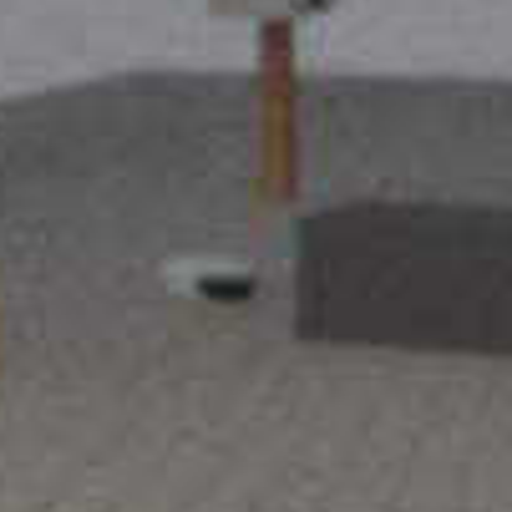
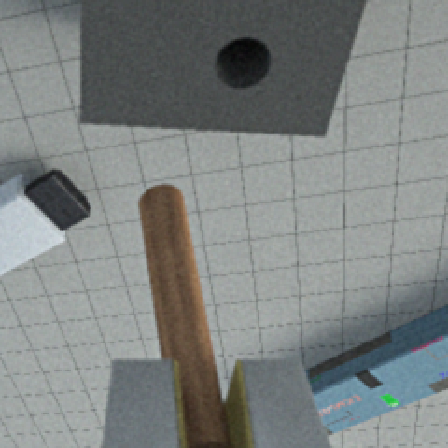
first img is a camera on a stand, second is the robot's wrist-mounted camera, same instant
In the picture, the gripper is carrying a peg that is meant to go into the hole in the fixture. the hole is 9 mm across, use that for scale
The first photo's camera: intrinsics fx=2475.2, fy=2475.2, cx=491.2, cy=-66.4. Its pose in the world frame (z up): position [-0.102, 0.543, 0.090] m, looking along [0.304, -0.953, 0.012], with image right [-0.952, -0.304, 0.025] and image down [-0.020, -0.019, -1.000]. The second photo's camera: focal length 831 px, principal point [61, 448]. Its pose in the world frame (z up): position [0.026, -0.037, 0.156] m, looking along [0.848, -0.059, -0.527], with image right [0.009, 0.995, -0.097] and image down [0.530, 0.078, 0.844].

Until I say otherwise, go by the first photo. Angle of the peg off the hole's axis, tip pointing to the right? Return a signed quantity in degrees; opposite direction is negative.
+3

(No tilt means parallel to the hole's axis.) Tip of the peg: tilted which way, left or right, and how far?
3° to the right

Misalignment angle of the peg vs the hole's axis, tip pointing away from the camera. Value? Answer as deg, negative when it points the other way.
+8

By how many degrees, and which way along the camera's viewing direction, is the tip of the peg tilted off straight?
8° away from the camera

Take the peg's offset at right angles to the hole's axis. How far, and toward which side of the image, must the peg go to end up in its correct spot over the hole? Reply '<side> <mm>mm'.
right 22.9mm

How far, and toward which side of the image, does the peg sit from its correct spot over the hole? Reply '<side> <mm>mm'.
left 22.9mm

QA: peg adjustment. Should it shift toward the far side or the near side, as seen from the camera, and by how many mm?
Near side, 20.3 mm

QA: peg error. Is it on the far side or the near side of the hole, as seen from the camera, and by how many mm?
Far side, 20.3 mm
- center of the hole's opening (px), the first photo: [372, 211]
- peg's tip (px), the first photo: [279, 198]
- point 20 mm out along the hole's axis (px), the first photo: [375, 128]
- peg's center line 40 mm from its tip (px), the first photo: [275, 40]
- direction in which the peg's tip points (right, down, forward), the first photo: [0.01, 0.99, 0.13]
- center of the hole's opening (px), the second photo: [242, 63]
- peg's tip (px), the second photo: [161, 202]
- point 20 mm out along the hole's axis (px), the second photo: [245, 144]
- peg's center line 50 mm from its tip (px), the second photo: [197, 417]
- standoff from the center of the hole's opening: 0.8 mm
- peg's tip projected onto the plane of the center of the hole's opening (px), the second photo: [161, 199]
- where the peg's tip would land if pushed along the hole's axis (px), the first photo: [279, 201]

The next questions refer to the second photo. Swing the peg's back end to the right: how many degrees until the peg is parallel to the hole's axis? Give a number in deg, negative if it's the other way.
-9

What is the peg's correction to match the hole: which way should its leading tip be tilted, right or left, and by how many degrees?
Right, 9 degrees
